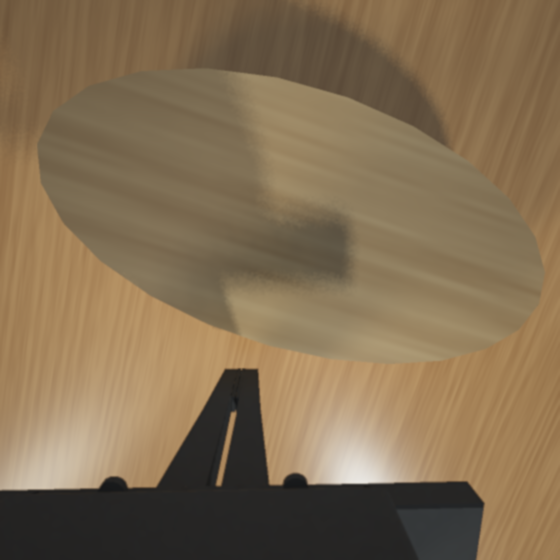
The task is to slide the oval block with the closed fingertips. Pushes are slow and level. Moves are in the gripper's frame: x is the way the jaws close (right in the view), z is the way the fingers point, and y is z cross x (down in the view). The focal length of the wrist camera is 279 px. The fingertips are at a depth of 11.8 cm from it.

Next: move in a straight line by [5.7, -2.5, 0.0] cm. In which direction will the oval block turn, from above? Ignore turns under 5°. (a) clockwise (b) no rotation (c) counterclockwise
c
